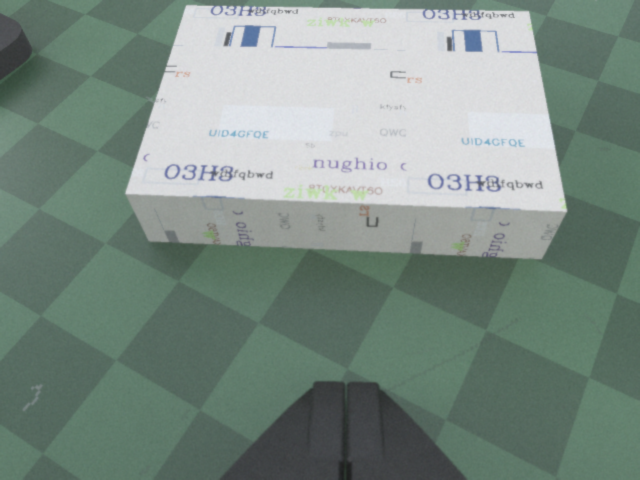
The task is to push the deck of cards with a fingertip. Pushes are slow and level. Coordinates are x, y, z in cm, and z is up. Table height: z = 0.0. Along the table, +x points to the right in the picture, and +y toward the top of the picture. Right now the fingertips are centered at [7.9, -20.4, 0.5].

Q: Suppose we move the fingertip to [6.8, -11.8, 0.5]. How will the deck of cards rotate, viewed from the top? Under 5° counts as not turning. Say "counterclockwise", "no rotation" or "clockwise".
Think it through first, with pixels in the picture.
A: The push goes from [346, 395] to [301, 106].
In the picture, it goes mostly up.
The center of mass is at [347, 120]. Projected to the push's height, it's at [347, 133].
The push's line passes left of the center of mass.
Pushing up, left of the center of mass, turns it clockwise.
Answer: clockwise
